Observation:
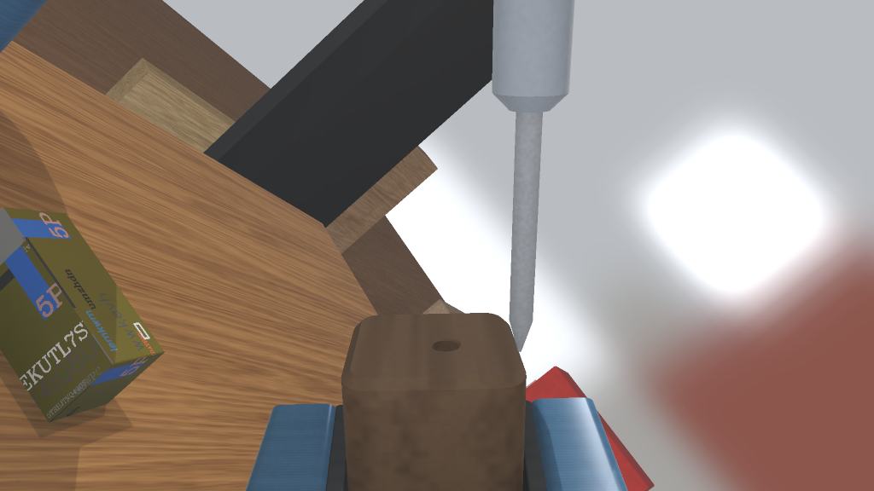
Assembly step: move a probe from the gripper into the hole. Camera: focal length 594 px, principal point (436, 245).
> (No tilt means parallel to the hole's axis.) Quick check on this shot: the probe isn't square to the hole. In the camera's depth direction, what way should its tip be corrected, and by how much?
Toward the camera, 4°
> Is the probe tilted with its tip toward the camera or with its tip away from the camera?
It's tilted 4° with its tip away from the camera.
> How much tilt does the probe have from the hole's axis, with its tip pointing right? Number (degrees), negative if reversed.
0
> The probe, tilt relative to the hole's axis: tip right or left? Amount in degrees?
0°
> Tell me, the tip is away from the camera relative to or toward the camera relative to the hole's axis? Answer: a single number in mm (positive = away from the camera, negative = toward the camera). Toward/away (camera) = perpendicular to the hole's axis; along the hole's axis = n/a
-1.8
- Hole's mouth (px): (445, 344)
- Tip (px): (519, 351)
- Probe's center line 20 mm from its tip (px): (525, 209)
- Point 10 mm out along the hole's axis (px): (444, 276)
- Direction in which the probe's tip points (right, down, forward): [0.01, 0.94, 0.35]
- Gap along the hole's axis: 0.2 mm
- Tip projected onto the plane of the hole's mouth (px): (519, 352)
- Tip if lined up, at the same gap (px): (445, 343)
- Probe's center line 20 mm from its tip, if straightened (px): (523, 206)
